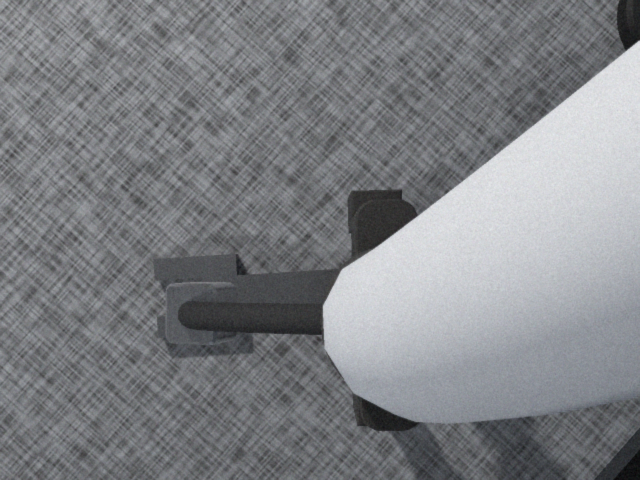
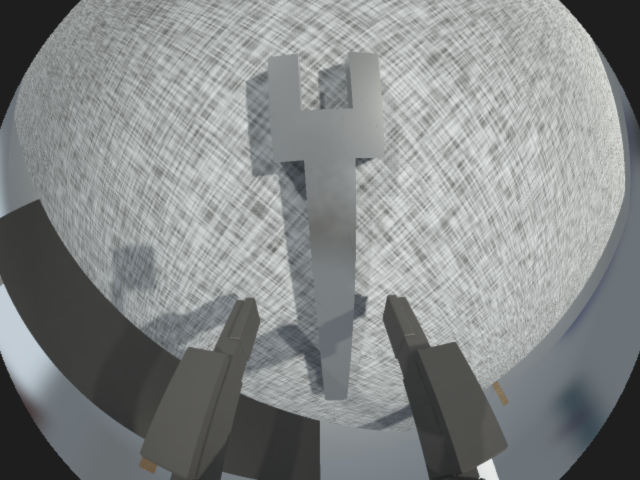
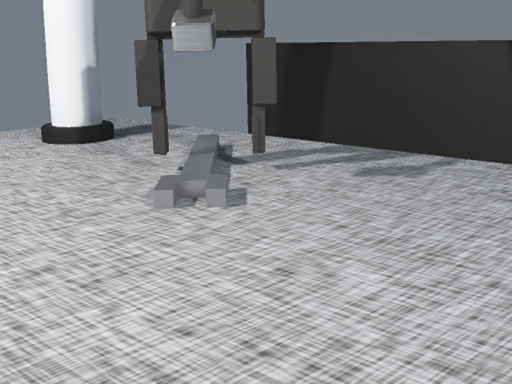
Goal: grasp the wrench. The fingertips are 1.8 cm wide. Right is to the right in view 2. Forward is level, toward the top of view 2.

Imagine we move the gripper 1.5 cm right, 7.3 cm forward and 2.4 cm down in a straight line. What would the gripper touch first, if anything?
The table
